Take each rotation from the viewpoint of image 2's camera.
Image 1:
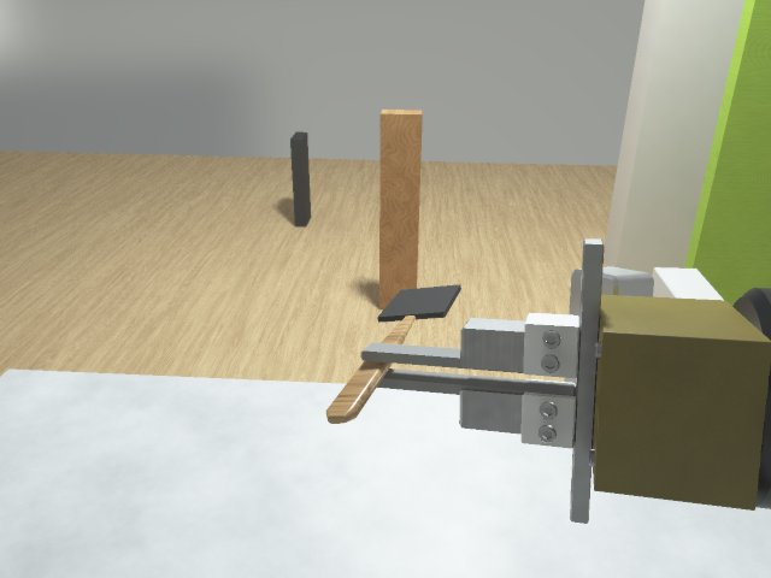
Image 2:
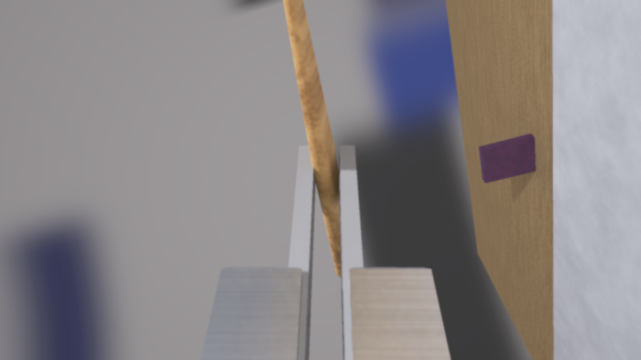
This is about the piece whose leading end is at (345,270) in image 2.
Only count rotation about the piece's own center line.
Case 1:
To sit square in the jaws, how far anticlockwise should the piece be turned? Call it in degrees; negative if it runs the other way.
+8
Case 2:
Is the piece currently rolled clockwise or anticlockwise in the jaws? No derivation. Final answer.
Clockwise
